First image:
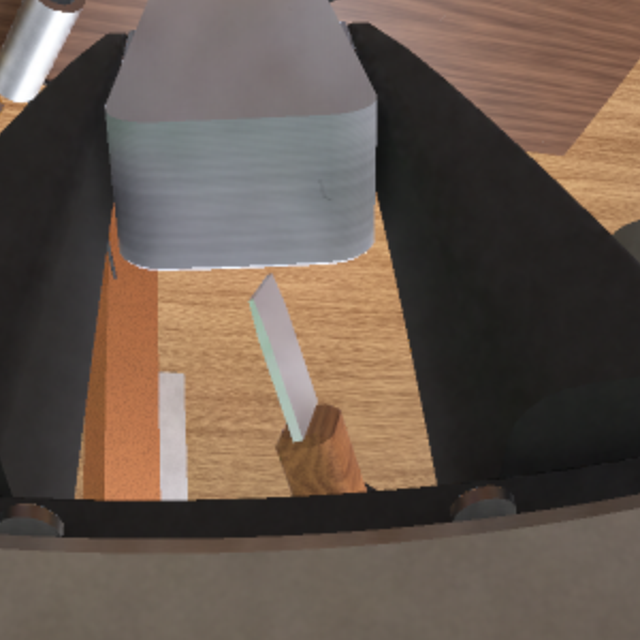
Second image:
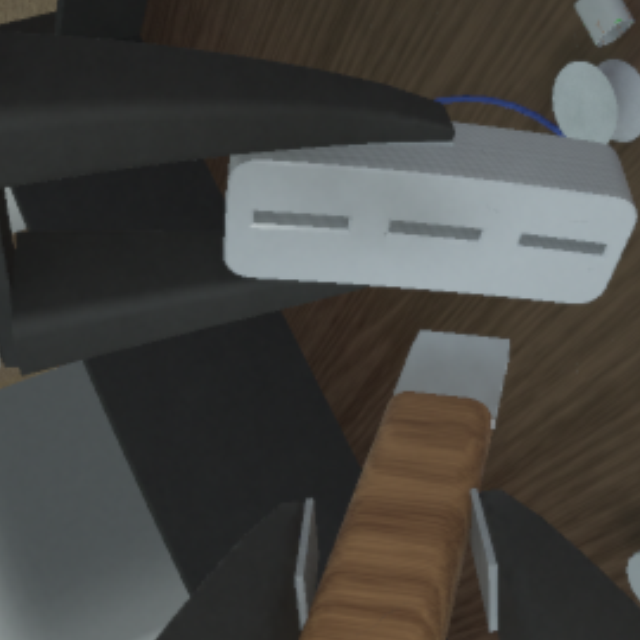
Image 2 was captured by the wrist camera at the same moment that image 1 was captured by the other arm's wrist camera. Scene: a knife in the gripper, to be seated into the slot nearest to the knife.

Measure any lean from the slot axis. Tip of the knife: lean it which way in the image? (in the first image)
Right
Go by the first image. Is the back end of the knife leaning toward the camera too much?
Yes
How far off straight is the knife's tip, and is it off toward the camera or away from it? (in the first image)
18°, away from the camera
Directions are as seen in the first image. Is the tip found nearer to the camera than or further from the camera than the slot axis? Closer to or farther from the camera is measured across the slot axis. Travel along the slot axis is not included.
Further
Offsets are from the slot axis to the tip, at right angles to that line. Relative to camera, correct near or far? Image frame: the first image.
Near
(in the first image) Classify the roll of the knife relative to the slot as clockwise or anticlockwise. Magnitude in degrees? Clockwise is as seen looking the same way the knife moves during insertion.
Anticlockwise, 11°
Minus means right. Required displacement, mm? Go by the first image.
1.2 mm
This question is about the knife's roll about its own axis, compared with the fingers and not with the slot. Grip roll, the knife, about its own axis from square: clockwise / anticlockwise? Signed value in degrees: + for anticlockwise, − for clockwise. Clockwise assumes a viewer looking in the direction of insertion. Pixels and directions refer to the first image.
-2
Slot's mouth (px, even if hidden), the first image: (249, 140)
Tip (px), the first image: (260, 286)
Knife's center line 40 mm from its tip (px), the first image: (316, 451)
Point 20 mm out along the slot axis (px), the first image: (253, 233)
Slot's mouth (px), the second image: (435, 232)
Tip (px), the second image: (465, 336)
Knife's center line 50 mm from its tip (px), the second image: (423, 474)
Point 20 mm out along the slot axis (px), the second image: (443, 292)
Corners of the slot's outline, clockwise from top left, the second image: (391, 222), (483, 231), (479, 243), (388, 234)
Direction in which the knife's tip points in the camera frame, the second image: [0.21, -0.65, 0.73]
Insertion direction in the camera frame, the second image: [-0.05, -0.87, 0.49]
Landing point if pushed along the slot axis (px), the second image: (450, 230)
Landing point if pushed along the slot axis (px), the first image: (255, 133)
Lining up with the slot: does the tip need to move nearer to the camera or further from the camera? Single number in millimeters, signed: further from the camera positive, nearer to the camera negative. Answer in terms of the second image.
+0.2
